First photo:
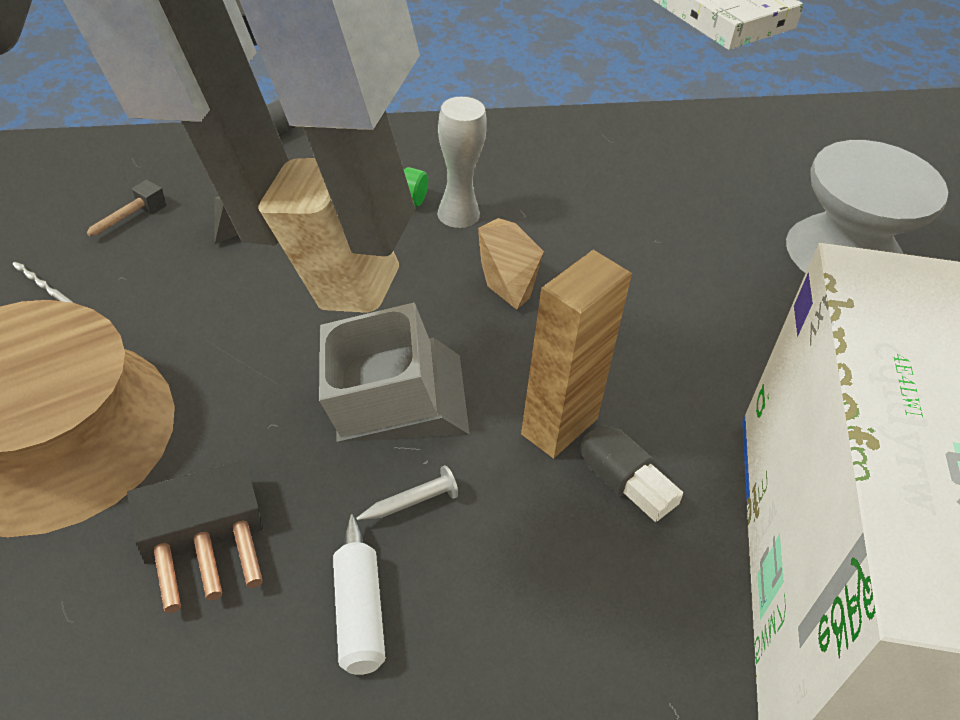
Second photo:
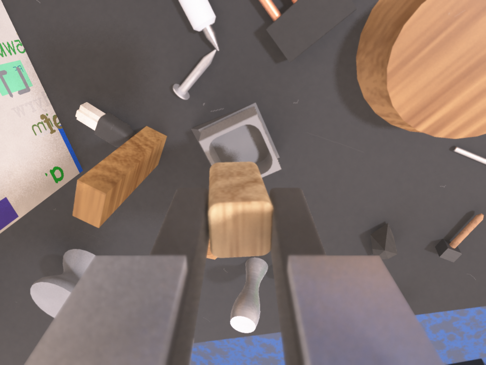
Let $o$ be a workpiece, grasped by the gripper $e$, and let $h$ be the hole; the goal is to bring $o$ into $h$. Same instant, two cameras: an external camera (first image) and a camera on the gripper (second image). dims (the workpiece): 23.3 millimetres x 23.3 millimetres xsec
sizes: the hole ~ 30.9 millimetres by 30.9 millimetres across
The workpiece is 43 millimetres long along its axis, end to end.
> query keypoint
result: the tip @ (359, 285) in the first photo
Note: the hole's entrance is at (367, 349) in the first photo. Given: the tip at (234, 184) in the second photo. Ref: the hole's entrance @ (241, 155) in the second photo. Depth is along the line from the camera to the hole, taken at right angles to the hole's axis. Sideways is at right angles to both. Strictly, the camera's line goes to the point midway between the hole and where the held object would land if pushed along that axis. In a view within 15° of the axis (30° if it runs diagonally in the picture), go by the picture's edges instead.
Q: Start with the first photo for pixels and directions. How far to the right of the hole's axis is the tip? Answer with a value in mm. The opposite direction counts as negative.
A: 6.4

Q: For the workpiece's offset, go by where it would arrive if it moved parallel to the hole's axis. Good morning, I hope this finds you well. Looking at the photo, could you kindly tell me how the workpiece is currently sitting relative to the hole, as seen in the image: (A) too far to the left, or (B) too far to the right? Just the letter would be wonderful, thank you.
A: B

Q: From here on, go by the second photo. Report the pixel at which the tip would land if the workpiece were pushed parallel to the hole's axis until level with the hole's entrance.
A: (233, 163)

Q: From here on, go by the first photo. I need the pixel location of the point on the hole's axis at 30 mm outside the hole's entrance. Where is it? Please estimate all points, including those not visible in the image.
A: (338, 288)

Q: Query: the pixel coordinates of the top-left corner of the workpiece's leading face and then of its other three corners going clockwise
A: (343, 260), (400, 262), (376, 312), (317, 309)

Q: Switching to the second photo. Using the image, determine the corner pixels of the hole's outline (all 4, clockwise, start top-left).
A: (203, 143), (255, 119), (276, 167), (228, 188)

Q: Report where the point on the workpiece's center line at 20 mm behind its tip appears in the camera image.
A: (236, 202)

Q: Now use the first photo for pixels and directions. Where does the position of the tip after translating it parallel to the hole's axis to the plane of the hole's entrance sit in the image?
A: (384, 339)

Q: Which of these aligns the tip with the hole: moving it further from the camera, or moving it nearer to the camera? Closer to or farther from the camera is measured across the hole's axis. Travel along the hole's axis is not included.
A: Nearer

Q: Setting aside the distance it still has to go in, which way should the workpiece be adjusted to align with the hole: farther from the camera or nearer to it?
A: Nearer

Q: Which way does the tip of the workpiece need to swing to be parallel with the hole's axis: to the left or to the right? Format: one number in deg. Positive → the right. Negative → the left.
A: -3

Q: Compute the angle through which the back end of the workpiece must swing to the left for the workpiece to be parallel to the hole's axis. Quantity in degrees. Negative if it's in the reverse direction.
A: -3

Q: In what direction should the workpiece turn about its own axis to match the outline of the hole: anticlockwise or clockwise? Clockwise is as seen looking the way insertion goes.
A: Anticlockwise

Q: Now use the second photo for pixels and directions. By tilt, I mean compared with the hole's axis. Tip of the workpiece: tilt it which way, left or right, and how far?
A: 3° to the right
